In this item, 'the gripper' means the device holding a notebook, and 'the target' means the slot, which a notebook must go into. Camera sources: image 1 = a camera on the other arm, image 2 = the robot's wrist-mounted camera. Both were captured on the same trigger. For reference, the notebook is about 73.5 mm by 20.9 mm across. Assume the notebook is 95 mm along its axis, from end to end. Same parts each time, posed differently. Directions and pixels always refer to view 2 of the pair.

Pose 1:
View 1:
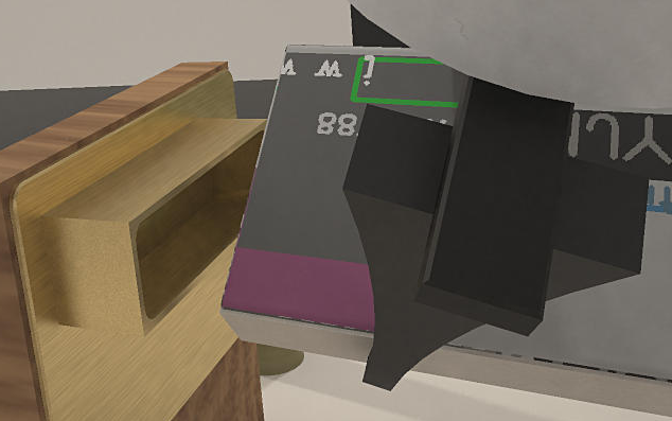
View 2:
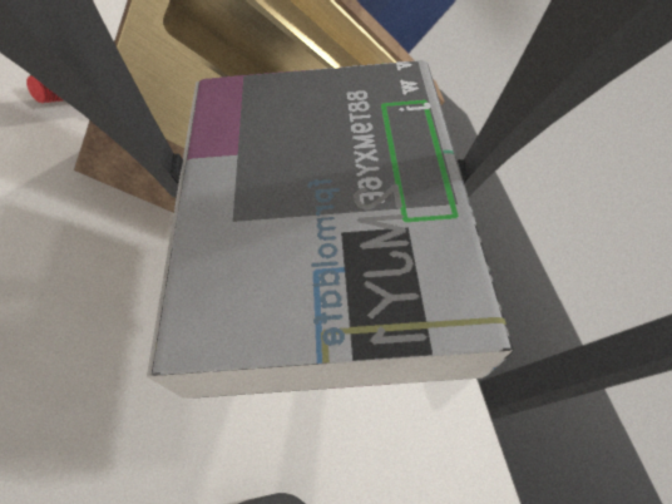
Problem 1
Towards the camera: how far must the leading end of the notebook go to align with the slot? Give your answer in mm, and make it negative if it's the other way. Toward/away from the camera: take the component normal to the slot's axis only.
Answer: 2.9
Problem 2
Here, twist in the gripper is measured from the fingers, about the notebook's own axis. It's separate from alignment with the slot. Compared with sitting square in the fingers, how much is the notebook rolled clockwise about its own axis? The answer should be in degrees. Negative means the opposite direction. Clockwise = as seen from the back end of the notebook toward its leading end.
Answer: -4
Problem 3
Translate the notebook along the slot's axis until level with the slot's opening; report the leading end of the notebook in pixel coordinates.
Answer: (313, 83)
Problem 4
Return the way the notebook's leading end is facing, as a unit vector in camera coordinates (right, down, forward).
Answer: [-0.06, -0.89, 0.46]

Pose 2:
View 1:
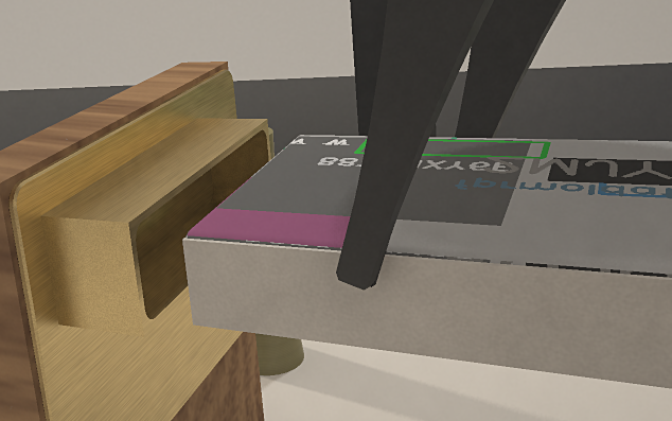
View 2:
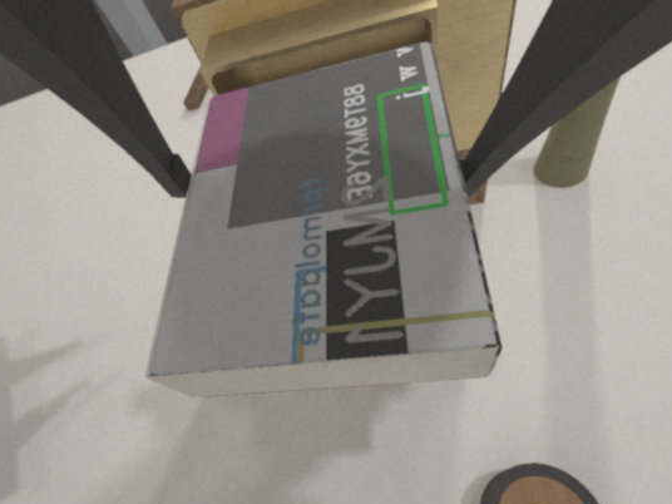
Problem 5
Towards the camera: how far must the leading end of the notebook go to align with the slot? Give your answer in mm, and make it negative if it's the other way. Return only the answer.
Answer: 0.4
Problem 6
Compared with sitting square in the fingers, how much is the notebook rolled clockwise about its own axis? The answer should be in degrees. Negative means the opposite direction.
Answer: -16
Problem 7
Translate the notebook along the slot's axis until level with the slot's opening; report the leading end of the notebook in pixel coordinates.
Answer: (321, 80)
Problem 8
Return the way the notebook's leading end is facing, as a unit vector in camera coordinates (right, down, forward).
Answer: [0.00, -0.88, 0.47]

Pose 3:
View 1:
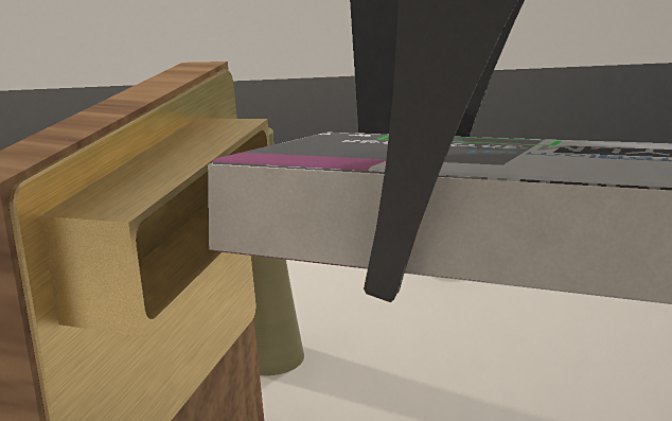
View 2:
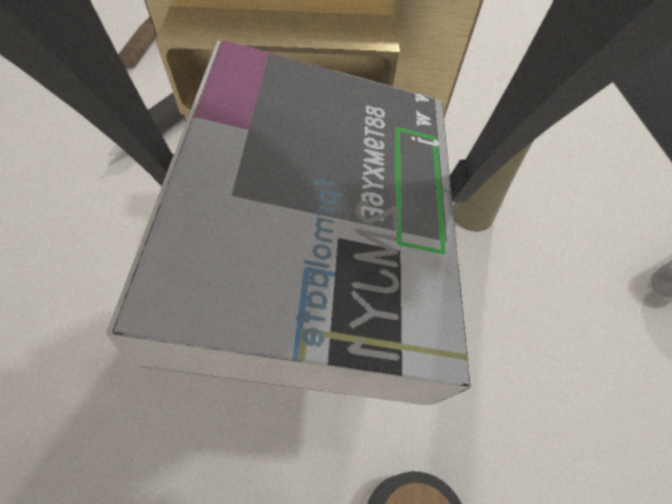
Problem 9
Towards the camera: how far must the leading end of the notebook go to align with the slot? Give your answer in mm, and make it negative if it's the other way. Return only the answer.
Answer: -3.5
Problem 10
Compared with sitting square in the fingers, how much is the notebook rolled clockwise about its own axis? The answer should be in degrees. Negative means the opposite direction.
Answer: 11
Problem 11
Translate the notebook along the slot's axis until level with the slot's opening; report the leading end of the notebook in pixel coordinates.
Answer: (330, 82)
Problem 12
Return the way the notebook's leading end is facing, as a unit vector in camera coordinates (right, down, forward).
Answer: [0.08, -0.88, 0.47]

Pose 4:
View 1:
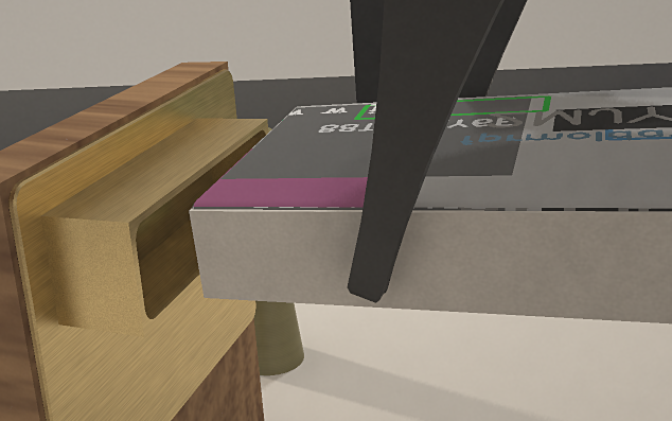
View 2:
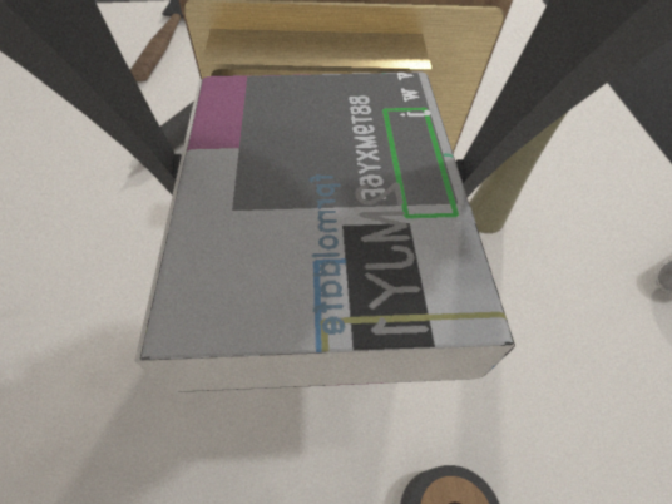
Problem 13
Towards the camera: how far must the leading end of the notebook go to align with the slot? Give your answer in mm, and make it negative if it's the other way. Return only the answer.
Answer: -6.9
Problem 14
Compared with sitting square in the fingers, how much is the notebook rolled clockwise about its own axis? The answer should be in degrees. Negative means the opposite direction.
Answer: -1
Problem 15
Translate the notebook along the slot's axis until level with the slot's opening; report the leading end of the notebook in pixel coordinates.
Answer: (316, 83)
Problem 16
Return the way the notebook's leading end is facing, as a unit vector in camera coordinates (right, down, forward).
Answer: [-0.05, -0.86, 0.51]
